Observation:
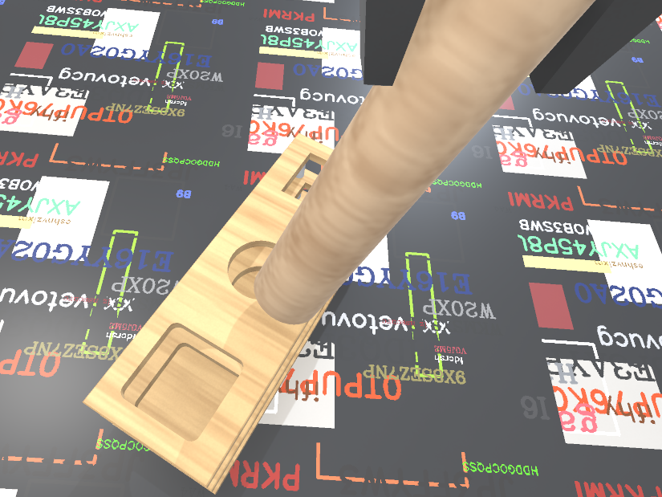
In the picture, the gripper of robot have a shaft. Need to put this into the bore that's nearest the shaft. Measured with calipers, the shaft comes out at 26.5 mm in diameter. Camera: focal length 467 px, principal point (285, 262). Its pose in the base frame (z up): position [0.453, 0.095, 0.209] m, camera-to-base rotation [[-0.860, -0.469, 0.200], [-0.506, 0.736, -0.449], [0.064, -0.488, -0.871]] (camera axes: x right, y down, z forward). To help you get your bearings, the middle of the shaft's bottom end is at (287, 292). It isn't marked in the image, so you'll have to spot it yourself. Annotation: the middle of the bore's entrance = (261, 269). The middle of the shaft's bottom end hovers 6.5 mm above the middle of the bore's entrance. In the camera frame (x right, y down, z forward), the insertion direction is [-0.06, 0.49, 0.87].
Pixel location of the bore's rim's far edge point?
(264, 240)
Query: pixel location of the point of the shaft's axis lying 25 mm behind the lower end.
(315, 254)
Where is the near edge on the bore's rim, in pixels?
(257, 299)
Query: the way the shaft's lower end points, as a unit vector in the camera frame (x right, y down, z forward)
[-0.37, 0.56, 0.74]
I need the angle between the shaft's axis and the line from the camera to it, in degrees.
39
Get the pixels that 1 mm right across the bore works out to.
2.5
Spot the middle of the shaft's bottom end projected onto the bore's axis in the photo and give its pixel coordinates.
(261, 261)
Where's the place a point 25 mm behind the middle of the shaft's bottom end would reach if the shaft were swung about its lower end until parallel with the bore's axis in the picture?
(292, 260)
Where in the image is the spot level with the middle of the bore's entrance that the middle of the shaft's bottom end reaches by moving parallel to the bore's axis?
(286, 300)
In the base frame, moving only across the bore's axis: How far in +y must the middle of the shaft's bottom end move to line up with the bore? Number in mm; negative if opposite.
-6
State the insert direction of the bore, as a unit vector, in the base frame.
[0.00, 0.00, -1.00]
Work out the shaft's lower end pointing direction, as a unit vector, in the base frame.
[0.21, 0.27, -0.94]
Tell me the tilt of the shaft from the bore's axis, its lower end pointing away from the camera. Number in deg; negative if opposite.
-9
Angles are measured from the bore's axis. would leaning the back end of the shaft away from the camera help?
no
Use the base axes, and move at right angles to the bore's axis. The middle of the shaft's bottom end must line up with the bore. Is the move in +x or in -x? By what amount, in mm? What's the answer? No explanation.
15 mm +x
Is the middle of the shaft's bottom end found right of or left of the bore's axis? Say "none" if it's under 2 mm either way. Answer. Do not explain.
right
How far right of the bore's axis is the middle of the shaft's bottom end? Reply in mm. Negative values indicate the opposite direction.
11
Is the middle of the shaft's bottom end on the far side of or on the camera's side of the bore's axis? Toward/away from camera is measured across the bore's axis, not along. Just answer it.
camera's side
